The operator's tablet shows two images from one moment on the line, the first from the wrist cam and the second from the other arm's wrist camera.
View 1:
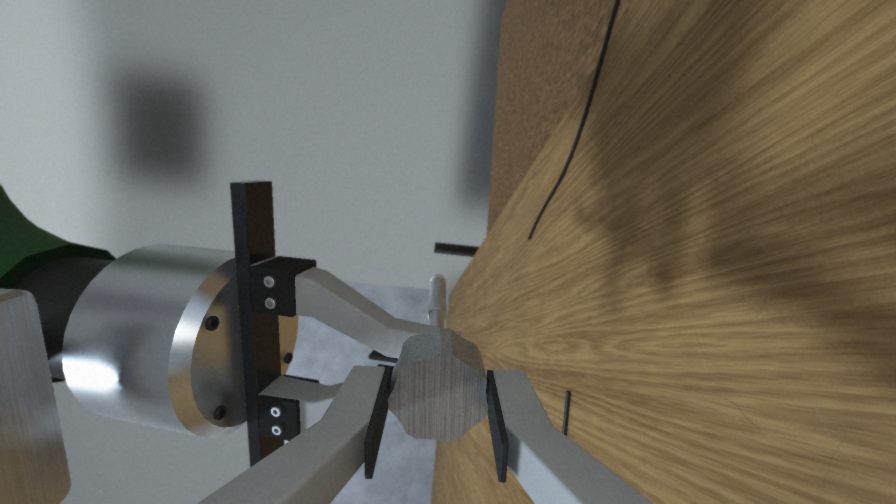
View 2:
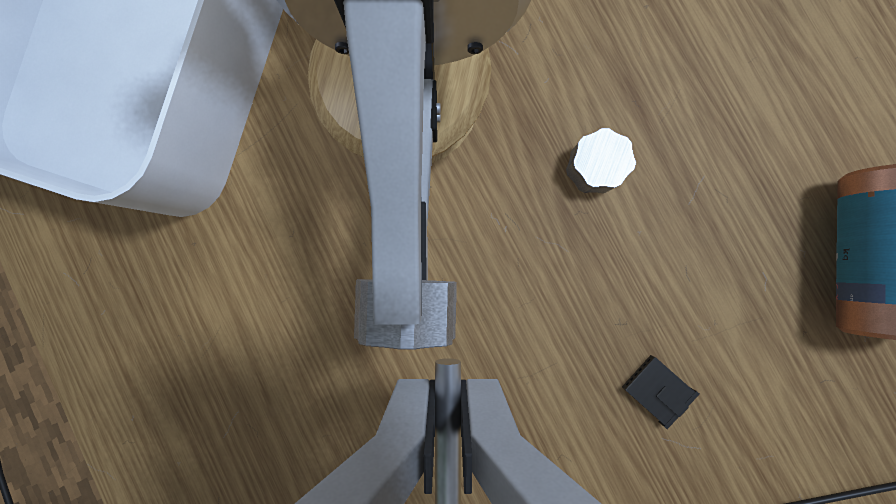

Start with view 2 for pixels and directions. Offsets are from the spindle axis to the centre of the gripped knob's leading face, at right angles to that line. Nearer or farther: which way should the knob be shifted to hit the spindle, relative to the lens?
Nearer
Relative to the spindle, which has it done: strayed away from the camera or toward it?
away
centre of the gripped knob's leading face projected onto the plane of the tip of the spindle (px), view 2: (405, 360)
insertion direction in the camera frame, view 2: [0.00, 1.00, -0.02]
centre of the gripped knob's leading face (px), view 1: (438, 368)
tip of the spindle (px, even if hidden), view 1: (434, 391)
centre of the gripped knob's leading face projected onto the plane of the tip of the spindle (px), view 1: (438, 359)
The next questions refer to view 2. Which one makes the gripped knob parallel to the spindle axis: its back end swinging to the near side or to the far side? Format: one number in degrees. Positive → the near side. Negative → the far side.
1
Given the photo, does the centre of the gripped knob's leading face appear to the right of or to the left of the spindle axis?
left
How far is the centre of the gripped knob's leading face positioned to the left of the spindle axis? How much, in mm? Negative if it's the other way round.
11.5
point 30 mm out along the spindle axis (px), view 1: (432, 457)
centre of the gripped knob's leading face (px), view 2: (405, 339)
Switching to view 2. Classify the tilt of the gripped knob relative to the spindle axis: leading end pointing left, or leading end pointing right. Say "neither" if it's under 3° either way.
neither
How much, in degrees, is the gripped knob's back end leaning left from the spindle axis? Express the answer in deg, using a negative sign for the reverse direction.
-1
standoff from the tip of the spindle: 5.7 mm
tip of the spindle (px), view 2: (447, 361)
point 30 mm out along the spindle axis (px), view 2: (447, 250)
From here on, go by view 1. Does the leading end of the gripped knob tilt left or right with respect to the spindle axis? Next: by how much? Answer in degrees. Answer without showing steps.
left, 1°
